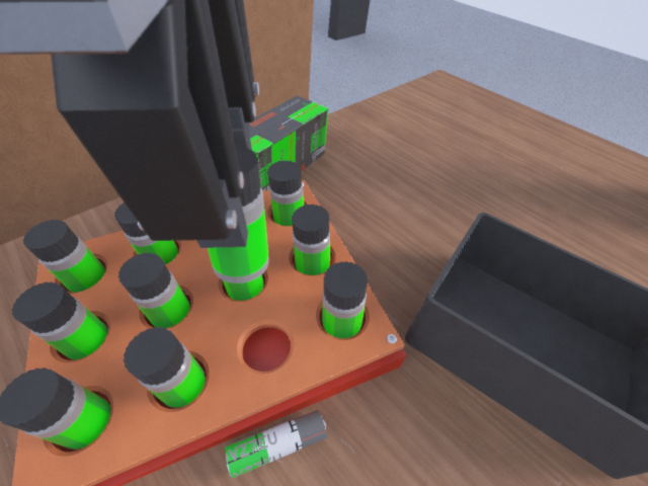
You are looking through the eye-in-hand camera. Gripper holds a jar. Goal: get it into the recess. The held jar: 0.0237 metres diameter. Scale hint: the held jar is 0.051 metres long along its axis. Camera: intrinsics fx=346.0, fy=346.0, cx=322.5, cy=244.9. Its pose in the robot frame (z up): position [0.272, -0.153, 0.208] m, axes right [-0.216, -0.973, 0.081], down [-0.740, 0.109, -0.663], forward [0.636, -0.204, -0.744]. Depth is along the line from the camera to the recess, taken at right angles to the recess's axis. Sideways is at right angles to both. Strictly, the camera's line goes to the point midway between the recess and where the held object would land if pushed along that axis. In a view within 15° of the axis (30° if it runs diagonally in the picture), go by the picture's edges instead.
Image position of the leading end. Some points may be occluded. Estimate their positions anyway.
(241, 265)
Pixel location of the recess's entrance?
(265, 345)
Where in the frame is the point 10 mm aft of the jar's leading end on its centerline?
(238, 248)
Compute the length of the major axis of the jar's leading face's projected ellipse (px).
47 px
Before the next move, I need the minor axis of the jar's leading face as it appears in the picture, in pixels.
33 px
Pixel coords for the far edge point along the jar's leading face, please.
(236, 250)
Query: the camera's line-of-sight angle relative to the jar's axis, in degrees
44 deg
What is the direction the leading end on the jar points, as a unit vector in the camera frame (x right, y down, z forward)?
[-0.05, 0.72, 0.69]
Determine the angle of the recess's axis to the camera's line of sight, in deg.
25 deg
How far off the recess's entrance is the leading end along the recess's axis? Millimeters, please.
64 mm
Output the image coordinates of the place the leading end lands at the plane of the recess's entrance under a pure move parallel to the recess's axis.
(261, 331)
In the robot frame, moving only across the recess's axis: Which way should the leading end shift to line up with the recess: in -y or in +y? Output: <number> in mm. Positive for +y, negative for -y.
-1
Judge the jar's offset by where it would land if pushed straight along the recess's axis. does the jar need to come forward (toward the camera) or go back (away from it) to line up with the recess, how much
forward, 9 mm
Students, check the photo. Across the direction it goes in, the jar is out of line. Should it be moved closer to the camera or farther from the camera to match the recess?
Closer
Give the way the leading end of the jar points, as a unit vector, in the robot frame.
[-0.08, -0.02, -1.00]
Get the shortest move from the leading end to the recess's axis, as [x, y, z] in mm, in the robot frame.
[-9.0, -1.0, -0.1]
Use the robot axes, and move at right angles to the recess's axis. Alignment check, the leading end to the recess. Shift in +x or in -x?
-x
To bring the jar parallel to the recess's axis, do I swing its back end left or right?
left
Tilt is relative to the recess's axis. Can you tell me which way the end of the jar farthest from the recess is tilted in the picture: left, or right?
Right
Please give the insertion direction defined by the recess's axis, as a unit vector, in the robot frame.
[0.02, -0.09, -1.00]
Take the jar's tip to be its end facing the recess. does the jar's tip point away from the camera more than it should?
no
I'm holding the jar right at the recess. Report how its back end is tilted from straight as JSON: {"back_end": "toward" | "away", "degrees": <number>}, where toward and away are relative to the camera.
{"back_end": "away", "degrees": 5}
